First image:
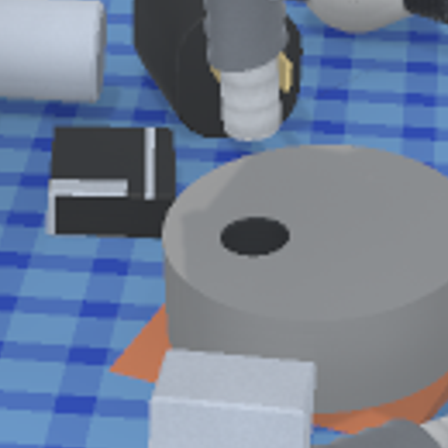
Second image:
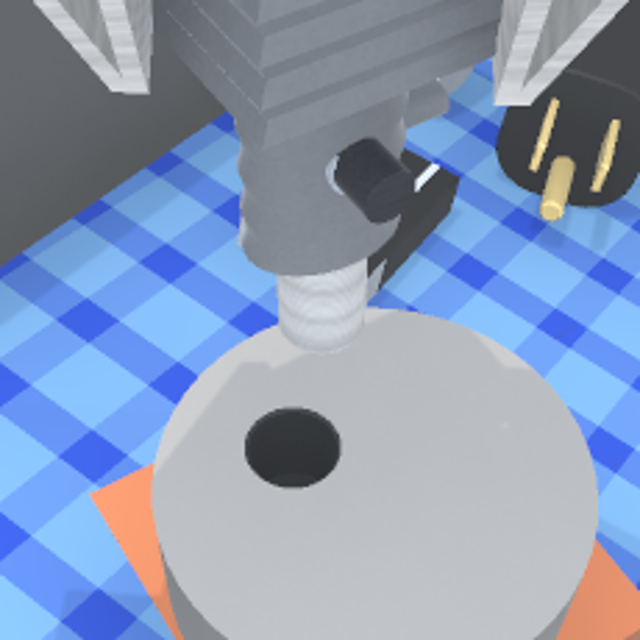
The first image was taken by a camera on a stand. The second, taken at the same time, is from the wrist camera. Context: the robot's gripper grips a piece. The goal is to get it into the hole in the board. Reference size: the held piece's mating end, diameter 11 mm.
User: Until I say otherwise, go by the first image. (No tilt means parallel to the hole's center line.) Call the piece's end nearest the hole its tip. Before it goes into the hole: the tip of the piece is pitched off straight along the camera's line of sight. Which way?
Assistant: Toward the lens
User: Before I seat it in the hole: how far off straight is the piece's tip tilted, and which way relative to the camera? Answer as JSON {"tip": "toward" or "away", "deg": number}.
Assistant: {"tip": "toward", "deg": 2}
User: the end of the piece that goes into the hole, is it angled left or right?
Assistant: right
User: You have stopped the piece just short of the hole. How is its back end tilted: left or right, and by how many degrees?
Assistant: Left, 2°
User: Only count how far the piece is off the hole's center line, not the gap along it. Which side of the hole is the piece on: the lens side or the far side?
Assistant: the far side
